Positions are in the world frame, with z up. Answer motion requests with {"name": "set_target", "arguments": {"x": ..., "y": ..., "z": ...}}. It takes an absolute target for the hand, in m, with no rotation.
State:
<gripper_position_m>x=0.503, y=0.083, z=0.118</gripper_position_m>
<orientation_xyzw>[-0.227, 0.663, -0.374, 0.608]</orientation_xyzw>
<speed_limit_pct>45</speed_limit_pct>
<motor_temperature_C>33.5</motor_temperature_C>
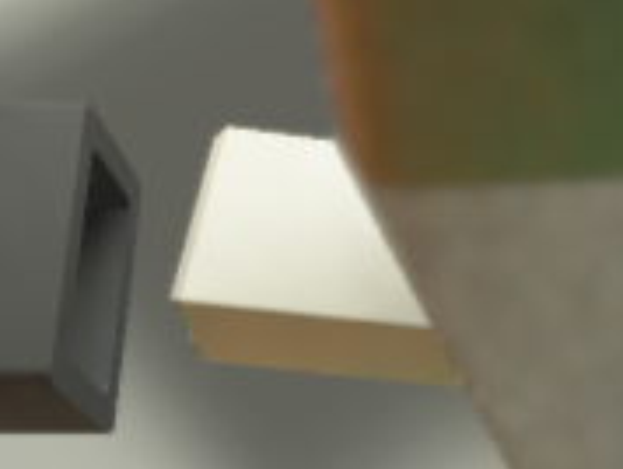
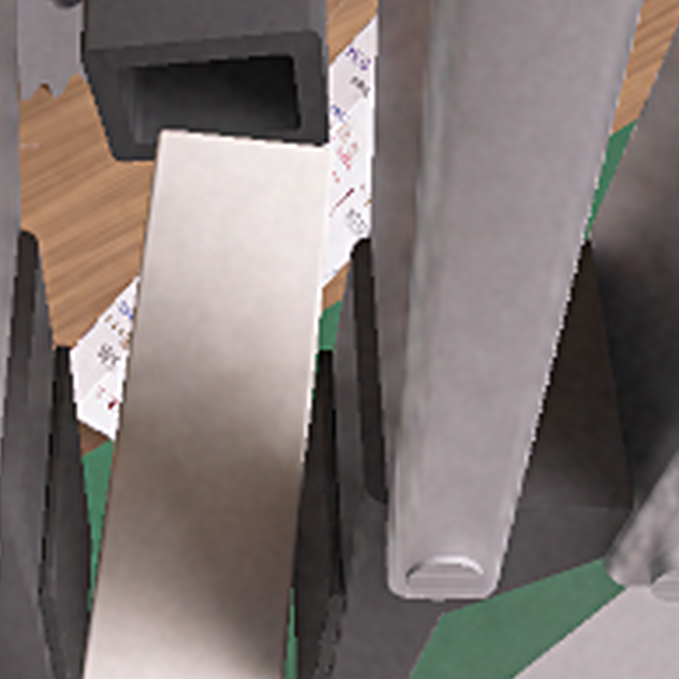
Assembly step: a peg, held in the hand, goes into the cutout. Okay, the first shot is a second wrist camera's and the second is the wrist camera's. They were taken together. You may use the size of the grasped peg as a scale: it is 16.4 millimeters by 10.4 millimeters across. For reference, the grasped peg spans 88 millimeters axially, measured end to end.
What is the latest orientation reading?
[-0.227, 0.663, -0.374, 0.608]
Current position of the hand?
x=0.503, y=0.083, z=0.118
